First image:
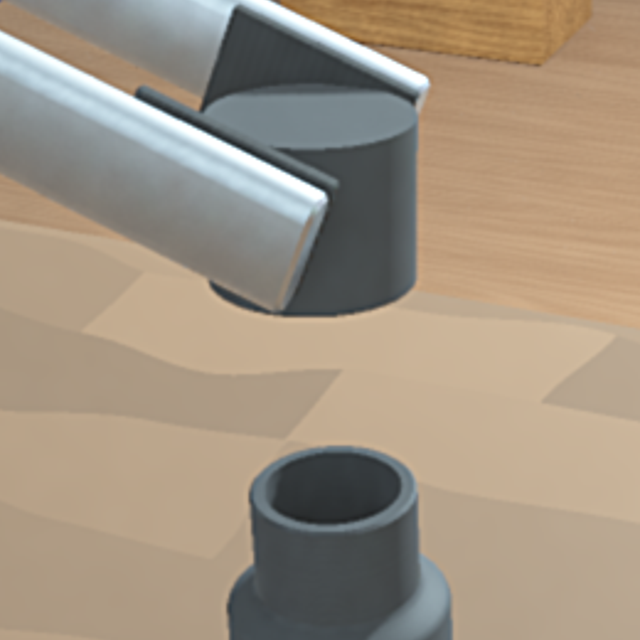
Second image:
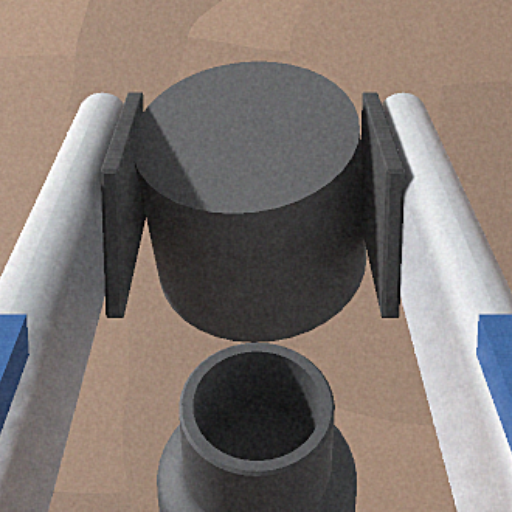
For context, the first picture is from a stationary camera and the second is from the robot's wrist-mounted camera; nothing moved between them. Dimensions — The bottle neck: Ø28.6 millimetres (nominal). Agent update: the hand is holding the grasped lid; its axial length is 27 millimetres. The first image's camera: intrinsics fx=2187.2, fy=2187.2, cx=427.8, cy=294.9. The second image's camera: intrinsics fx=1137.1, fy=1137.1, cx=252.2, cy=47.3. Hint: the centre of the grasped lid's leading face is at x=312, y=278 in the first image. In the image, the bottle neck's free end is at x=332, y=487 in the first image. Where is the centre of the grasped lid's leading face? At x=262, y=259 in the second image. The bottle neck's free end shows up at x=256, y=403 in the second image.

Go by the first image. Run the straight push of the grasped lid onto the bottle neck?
Not yet. Tilt the grasped lid's top 2° left and 5° closer to the camera, pivoting on its lower end. Shift the grasped lid 1 mm right. Then slide it straight on.
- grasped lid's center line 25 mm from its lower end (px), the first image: x=310, y=129
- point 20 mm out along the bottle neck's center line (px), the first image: x=327, y=384
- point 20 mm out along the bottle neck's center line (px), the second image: x=256, y=333
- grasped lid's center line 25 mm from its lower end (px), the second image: x=247, y=143
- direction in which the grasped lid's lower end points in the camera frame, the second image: [0.10, 0.80, 0.60]
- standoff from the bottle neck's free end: 40 mm
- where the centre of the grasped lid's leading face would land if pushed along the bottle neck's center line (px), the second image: x=261, y=409
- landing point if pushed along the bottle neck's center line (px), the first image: x=324, y=489
